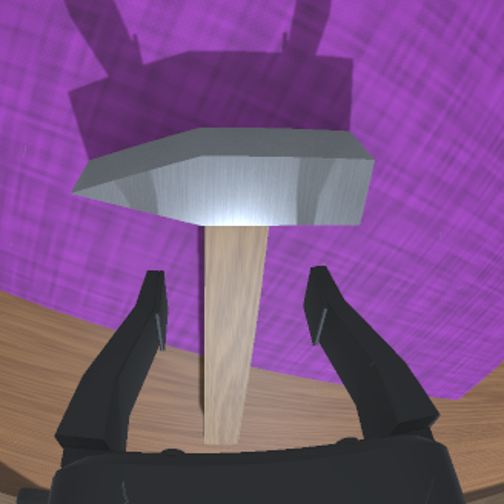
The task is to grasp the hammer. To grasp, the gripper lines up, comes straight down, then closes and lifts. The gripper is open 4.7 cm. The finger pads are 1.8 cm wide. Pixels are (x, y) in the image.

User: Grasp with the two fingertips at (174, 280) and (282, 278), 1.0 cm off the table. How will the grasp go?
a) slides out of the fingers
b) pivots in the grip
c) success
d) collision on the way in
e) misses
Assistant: c
